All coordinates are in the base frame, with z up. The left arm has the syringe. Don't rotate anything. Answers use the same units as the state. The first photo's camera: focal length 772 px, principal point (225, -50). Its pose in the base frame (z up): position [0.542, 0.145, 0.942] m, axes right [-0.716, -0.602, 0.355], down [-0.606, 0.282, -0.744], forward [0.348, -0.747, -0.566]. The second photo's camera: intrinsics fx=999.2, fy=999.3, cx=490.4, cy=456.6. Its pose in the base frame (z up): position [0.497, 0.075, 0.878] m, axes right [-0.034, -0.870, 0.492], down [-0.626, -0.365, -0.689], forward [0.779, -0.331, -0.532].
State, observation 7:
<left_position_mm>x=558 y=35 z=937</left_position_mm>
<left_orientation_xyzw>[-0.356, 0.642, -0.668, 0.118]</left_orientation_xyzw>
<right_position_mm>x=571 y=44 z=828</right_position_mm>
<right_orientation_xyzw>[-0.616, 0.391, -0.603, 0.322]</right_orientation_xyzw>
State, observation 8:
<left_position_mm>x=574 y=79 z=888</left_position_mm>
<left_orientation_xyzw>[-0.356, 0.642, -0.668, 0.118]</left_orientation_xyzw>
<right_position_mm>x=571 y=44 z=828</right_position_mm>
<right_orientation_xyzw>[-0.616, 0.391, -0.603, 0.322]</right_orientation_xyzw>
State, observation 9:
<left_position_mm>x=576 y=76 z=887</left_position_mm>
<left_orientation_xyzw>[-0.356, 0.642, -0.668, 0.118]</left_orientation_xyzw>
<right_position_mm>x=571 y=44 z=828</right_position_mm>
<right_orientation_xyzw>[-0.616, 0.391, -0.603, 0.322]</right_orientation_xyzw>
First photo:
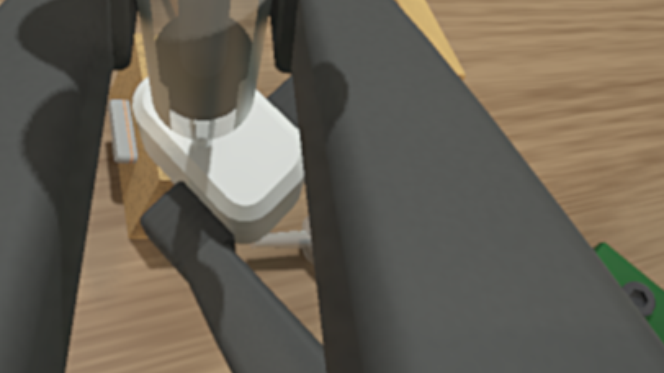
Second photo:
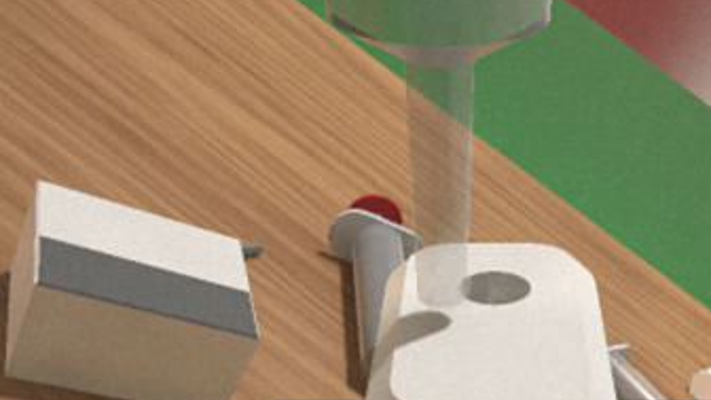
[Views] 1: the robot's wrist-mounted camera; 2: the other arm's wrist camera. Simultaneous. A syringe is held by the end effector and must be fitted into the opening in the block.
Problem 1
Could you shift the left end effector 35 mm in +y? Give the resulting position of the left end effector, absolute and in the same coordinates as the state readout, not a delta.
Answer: x=576 y=111 z=887

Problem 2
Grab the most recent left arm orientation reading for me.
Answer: [-0.356, 0.642, -0.668, 0.118]

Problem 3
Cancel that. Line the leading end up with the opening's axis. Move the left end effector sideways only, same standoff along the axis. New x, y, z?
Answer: x=581 y=72 z=889
